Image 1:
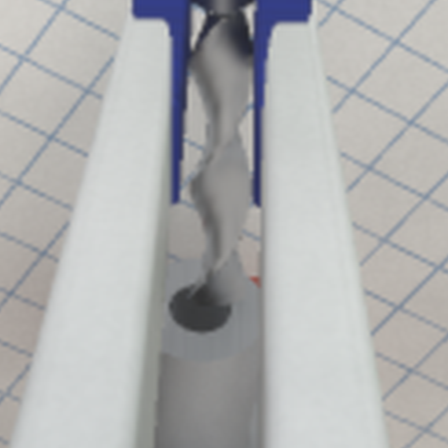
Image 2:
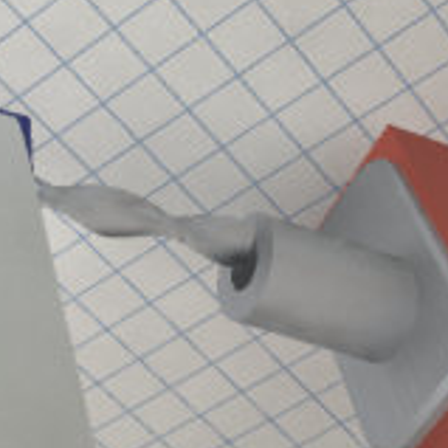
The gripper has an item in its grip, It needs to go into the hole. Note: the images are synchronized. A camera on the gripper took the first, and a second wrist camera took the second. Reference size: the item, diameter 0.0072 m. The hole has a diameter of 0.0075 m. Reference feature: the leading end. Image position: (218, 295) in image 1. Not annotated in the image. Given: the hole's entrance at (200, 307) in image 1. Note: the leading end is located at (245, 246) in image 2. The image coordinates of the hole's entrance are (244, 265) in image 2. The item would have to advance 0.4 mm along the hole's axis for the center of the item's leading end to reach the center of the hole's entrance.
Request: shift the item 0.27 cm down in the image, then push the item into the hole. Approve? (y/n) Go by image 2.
No. Swing the item's rear end 3° up in the image and 2° closer to the camera, pivoting on its leading end. Then make that move, and guide it straight in.
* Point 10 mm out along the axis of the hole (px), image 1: (206, 247)
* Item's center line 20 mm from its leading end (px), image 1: (220, 171)
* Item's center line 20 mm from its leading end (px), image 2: (116, 213)
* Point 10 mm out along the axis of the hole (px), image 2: (181, 245)
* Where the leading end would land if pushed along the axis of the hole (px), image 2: (248, 247)
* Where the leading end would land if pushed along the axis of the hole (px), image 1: (217, 297)
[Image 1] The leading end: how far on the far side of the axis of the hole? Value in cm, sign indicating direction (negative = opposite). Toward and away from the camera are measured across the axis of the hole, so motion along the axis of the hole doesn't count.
0.18
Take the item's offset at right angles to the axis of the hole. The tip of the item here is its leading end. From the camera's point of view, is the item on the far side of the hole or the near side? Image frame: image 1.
The far side
